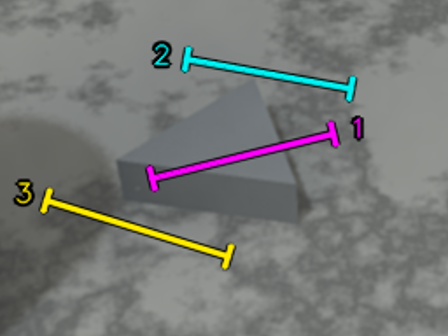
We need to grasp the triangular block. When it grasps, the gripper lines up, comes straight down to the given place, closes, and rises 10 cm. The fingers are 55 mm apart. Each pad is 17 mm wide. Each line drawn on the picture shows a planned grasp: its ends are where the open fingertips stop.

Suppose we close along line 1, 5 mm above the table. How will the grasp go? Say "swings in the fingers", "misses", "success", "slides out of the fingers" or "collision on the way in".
collision on the way in
